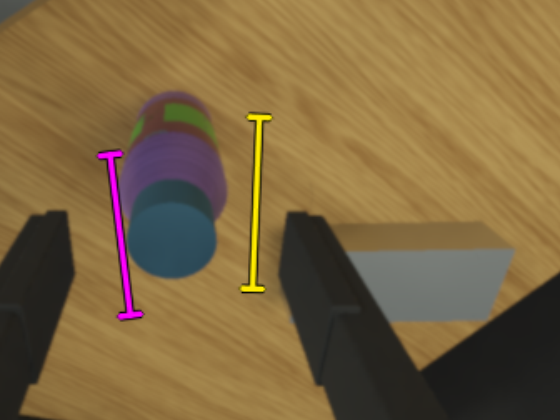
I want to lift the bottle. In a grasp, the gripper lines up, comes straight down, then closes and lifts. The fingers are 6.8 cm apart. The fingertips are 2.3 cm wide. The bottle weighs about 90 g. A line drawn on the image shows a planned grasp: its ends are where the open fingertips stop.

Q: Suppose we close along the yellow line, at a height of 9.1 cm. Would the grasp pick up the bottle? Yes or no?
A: No
